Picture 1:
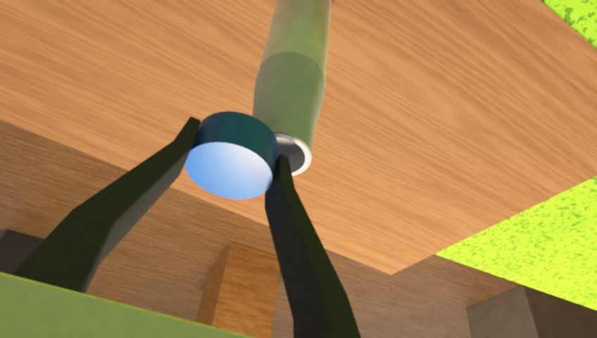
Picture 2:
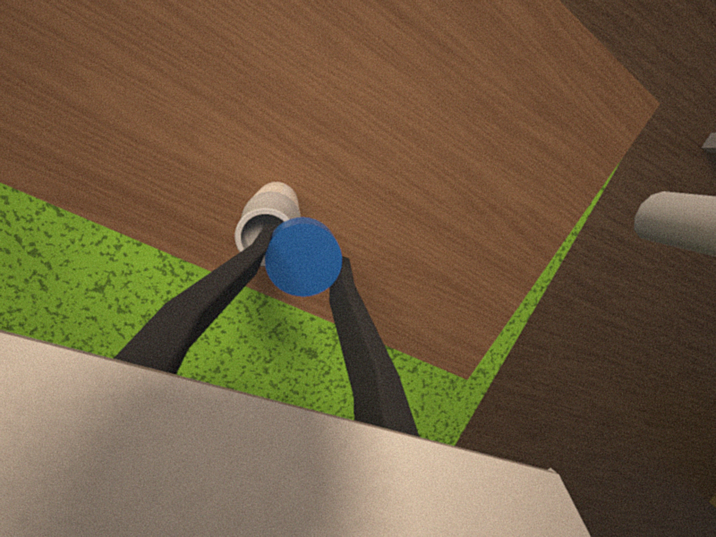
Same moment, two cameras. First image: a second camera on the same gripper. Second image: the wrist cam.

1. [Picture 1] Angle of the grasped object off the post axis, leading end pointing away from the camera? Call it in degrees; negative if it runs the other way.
0
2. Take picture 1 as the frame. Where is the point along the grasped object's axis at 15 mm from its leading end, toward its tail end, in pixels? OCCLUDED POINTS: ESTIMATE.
(229, 171)
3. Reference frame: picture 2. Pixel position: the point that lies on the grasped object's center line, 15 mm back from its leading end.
(304, 260)
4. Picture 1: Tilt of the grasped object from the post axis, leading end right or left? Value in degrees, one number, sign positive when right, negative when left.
0
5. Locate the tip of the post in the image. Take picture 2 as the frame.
(266, 238)
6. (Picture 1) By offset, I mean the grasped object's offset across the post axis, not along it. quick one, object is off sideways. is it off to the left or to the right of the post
to the left
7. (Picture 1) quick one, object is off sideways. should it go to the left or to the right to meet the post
to the right
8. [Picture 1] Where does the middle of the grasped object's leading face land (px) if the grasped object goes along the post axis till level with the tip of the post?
(237, 141)
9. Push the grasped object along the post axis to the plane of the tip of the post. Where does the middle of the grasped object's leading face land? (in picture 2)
(302, 251)
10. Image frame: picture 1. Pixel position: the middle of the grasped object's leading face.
(237, 142)
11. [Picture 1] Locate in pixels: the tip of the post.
(277, 156)
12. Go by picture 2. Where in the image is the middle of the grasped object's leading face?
(302, 251)
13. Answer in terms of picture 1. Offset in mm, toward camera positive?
3 mm
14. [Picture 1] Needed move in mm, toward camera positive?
-3 mm
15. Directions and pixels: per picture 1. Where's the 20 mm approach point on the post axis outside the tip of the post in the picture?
(270, 196)
